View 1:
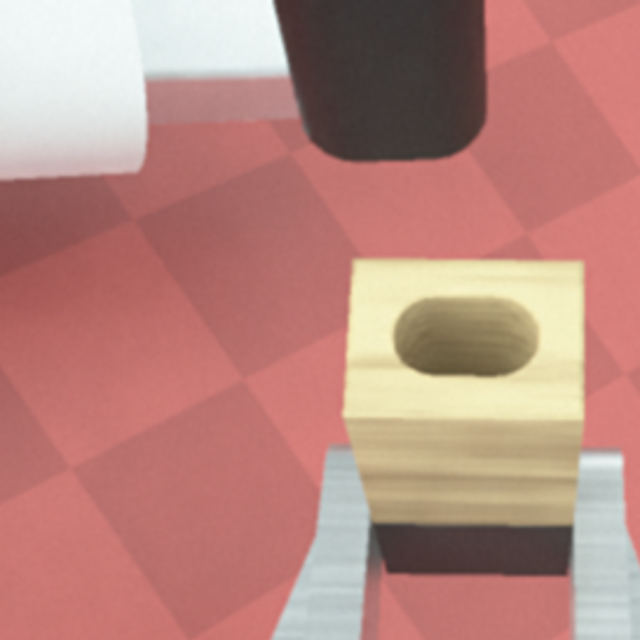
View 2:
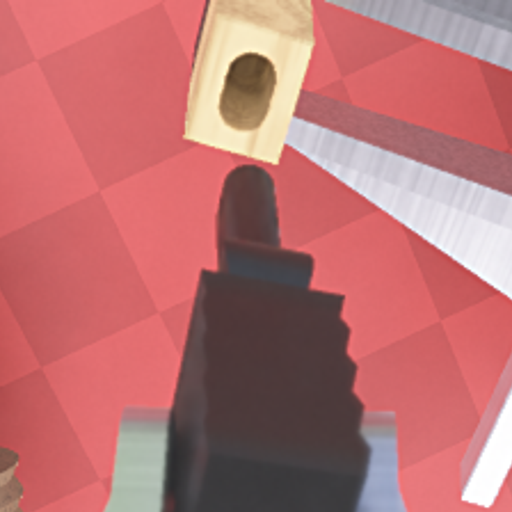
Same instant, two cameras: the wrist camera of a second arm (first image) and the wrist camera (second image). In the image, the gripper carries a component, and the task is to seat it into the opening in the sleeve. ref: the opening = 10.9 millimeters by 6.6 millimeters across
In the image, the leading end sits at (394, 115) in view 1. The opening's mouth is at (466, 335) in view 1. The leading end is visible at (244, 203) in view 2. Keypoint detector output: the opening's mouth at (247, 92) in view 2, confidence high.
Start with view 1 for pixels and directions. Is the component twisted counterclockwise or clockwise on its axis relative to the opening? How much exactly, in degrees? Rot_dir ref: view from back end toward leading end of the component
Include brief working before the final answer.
Across its leading end, its midline runs from (307, 118) to (482, 113)
Matched to the opening, that would run from (307, 114) to (482, 117)
So it's rolled about 3° counterclockwise
Final answer: counterclockwise, 3 deg

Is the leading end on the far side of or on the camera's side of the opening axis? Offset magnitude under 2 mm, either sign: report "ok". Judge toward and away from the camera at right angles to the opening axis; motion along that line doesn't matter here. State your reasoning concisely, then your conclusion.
View 1: leading end at (394, 115), opening at (466, 335)
View 2: leading end at (244, 203), opening at (247, 92)
Let g be the gap along the axis, d the offset away from view 1's camera, and s the offset to the right in view 1
s ≈ -3.1 mm
In view 1 it looks 12.3 mm out along the axis: 0.48 g + 0.87 d + 0.03 s = 12.3
In view 2 it looks 0.1 mm across the axis (right is positive): -0.99 d + 0.11 s = 0.1
Solving: g = 26.6 mm, d = -0.4 mm
Final answer: ok

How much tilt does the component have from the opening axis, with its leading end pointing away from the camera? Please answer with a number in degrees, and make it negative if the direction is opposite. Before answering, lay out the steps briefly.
If it were straight, the component would be seen about 38° from end-on
It's seen about 35° from end-on
Its back end leans 38 - 35 = 3° towards the camera, so its leading end points away from the camera
Final answer: +3

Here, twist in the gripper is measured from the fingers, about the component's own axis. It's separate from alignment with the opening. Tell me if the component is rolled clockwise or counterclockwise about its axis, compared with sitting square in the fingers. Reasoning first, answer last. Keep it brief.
Across its leading end, its midline runs from (307, 118) to (482, 113)
Square in the fingers, that would run from (309, 135) to (479, 96)
So it's rolled about 13° clockwise
Final answer: clockwise

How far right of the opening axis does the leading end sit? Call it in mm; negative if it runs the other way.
-3.1

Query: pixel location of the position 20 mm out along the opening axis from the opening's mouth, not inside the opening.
(454, 172)

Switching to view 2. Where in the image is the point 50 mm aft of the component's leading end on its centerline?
(262, 450)

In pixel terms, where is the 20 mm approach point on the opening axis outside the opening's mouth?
(245, 155)

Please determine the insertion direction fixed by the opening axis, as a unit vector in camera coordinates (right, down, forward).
[-0.04, -0.64, 0.77]

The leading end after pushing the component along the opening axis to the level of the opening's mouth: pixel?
(247, 115)

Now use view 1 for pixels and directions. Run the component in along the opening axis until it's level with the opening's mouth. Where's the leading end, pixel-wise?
(424, 344)
